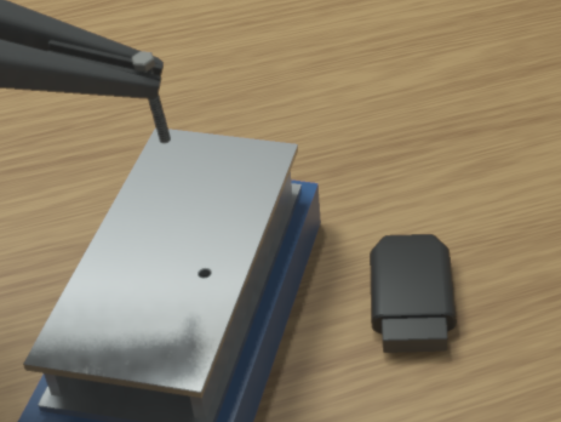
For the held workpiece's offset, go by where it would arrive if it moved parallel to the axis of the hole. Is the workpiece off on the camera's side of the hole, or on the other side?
the other side
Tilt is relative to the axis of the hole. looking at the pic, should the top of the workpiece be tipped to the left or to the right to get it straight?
right
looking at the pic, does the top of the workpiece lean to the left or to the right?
left
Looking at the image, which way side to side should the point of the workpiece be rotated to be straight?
Left
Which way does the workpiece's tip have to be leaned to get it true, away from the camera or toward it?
Toward
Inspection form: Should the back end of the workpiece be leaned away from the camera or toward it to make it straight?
The back end should be leaned 3° away from the camera.
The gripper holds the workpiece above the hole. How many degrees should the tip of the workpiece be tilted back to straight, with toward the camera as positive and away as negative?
+3°
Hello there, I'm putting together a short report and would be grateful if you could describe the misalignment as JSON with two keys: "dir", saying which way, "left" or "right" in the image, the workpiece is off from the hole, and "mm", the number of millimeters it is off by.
{"dir": "left", "mm": 3.7}
